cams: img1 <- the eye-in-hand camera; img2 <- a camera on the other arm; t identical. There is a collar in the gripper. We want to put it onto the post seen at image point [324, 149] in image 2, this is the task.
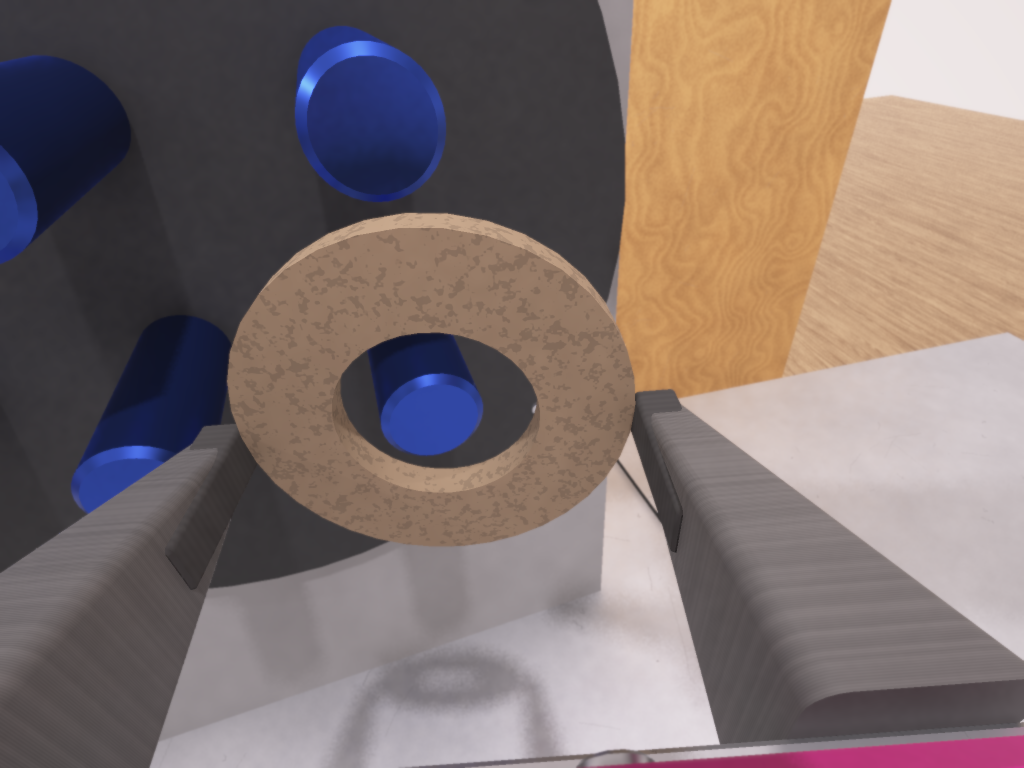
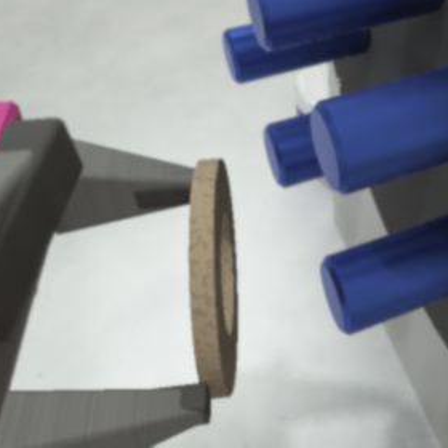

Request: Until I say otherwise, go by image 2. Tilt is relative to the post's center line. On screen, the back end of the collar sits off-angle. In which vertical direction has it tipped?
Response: Up
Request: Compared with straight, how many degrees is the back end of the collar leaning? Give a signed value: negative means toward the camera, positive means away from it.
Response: +9°
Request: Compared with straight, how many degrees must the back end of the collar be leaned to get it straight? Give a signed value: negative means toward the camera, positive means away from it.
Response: -9°
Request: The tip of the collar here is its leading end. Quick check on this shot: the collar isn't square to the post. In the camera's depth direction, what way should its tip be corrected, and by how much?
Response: Away from the camera, 9°
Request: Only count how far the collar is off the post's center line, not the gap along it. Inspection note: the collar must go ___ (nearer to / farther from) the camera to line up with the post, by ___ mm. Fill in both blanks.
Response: Nearer to, 28 mm
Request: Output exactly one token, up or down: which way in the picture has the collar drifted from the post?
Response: down
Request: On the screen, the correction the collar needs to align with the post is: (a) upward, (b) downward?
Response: (a) upward
